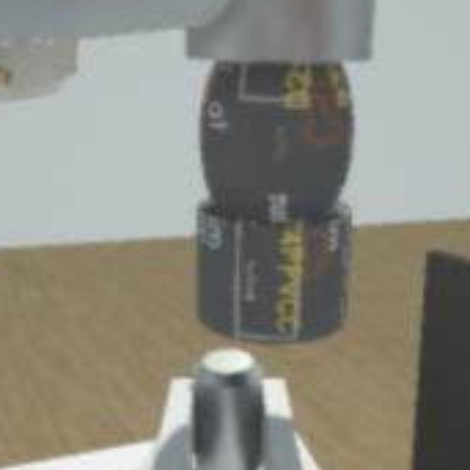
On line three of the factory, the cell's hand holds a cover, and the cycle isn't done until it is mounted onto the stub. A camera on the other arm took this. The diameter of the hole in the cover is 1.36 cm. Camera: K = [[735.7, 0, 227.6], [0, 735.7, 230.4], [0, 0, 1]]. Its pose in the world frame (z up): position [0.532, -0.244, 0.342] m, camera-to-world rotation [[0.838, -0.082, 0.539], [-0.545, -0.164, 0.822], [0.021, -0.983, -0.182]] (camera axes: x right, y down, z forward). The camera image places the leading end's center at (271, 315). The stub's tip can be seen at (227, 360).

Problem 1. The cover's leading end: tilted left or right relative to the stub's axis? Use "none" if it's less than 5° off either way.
none

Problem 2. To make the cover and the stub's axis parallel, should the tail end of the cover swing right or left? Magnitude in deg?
left, 1°

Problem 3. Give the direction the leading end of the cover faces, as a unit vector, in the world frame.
[0.05, 0.06, -1.00]

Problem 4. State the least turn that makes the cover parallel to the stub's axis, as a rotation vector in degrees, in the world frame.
[1, -2, 0]

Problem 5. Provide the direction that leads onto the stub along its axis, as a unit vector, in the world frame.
[0.09, 0.07, -0.99]

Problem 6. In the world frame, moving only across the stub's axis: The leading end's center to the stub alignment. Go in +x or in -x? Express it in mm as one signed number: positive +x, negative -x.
-2.6

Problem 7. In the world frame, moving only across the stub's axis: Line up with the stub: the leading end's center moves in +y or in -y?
+y

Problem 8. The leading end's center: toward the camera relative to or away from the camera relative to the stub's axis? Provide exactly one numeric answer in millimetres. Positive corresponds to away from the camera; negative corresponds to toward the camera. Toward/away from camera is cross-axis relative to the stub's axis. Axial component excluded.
-6.3

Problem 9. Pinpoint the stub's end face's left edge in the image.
(203, 360)

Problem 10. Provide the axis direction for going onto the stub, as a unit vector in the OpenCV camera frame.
[0.01, 0.96, 0.29]

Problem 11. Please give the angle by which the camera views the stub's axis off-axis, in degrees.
63°

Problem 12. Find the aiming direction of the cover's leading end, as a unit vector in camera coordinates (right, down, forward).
[-0.01, 0.96, 0.26]

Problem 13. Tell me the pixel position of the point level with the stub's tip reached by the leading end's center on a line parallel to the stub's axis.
(270, 377)

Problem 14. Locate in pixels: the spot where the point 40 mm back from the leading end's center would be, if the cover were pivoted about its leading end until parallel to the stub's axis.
(272, 65)
